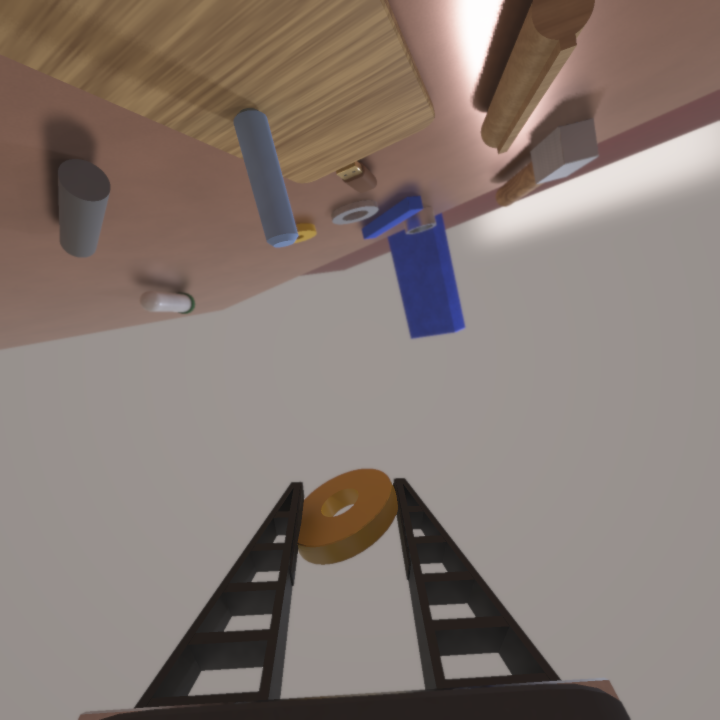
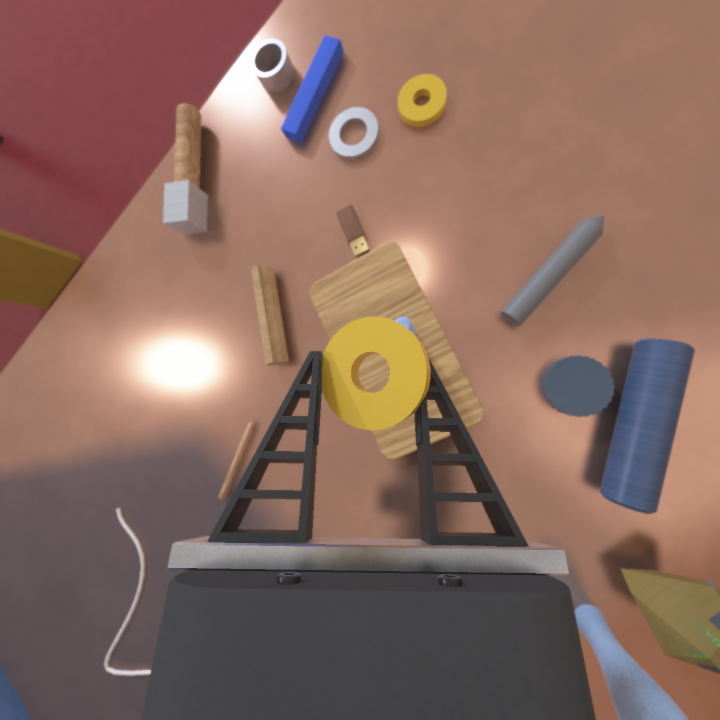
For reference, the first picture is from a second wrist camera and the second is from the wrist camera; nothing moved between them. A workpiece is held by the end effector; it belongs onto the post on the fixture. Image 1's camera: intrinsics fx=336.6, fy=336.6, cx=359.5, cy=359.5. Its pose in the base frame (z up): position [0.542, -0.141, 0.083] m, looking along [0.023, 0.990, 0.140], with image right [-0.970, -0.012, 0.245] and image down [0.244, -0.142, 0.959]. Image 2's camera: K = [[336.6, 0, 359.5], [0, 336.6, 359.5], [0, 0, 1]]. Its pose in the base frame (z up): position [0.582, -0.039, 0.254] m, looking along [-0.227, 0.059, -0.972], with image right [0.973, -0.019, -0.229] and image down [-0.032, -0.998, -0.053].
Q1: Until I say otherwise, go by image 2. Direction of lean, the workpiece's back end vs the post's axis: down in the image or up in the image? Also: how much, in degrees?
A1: up, 2°
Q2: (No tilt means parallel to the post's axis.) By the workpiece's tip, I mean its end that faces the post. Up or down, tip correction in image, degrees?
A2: Up 2°
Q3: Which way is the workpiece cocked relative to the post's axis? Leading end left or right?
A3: right
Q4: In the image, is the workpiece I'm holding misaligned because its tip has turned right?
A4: Yes
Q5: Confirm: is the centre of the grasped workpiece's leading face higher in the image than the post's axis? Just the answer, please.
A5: no
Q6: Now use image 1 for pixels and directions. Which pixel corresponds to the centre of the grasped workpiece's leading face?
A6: [339, 501]
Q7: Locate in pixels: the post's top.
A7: [284, 244]
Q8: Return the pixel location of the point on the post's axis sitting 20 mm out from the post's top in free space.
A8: [298, 295]
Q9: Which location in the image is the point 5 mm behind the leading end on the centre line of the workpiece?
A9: [345, 514]
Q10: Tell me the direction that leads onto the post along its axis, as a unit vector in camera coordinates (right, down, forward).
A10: [-0.24, -0.96, -0.14]
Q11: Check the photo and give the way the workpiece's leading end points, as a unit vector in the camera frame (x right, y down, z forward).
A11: [-0.39, -0.90, -0.18]
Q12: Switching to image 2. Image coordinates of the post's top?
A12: [402, 326]
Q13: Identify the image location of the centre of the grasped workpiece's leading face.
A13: [376, 373]
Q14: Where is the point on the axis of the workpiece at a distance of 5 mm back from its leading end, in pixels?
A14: [371, 372]
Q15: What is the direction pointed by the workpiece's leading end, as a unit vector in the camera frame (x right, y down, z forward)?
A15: [0.38, 0.09, 0.92]
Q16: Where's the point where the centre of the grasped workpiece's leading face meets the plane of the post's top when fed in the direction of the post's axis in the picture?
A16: [403, 375]
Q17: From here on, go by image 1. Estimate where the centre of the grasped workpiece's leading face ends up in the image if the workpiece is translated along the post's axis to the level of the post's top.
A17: [261, 224]
